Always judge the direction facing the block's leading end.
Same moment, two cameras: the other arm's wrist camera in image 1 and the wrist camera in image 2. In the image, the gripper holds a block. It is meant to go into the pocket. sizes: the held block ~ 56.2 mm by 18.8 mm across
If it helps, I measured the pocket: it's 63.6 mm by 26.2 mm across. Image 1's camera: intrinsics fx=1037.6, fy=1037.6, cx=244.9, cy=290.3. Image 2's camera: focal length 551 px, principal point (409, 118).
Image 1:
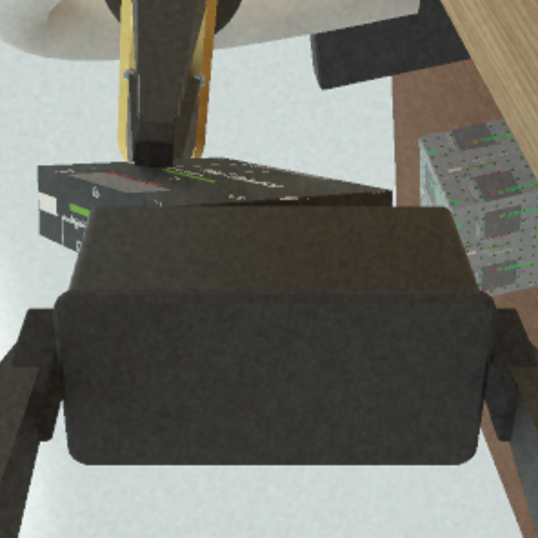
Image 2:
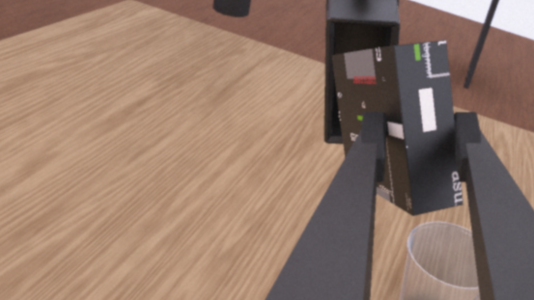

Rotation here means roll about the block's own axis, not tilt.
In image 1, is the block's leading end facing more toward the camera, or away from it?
Toward
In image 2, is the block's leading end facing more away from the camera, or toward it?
Away
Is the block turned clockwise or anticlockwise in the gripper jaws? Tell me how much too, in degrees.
Clockwise, 7°
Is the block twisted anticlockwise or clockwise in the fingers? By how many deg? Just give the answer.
Clockwise, 7°
